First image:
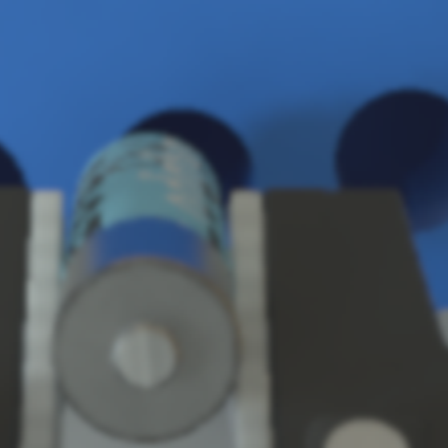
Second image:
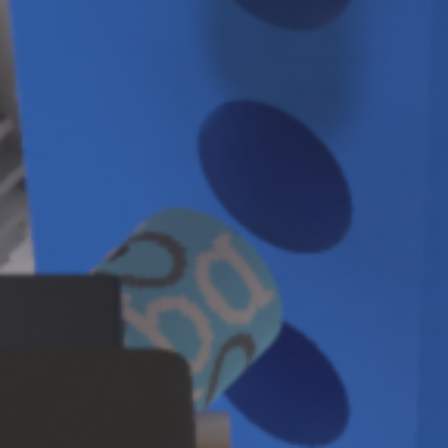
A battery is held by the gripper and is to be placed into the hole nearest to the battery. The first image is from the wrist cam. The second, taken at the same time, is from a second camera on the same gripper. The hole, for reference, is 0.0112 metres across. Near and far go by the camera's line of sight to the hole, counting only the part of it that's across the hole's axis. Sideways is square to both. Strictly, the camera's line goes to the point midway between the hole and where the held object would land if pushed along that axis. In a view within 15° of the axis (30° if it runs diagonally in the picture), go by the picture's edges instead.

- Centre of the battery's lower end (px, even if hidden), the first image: [147, 205]
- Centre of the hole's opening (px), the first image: [181, 180]
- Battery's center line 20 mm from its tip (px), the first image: [147, 261]
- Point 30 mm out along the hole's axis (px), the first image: [180, 262]
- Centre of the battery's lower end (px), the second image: [212, 277]
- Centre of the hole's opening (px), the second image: [273, 178]
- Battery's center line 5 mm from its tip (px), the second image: [164, 324]
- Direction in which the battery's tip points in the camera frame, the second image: [0.61, -0.59, 0.53]
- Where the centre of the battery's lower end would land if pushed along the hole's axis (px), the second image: [278, 211]
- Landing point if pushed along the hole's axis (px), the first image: [148, 187]
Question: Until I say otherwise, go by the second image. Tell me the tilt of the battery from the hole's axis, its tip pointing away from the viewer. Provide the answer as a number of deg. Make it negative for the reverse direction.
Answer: 0.8
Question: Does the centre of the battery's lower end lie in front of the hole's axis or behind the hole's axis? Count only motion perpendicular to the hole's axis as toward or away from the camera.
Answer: Behind
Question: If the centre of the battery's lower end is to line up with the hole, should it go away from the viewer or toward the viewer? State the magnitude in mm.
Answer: 1.9 mm toward
